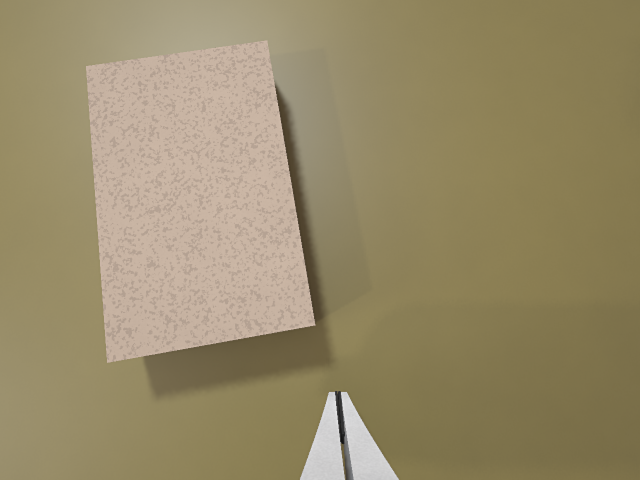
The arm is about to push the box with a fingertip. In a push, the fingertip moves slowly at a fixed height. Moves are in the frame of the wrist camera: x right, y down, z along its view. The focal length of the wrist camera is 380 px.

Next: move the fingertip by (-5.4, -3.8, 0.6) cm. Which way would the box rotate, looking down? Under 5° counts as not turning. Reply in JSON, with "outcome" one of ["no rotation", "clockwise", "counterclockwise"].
{"outcome": "clockwise"}

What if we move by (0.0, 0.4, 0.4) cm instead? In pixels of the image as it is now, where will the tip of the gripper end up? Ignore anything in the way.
(337, 401)
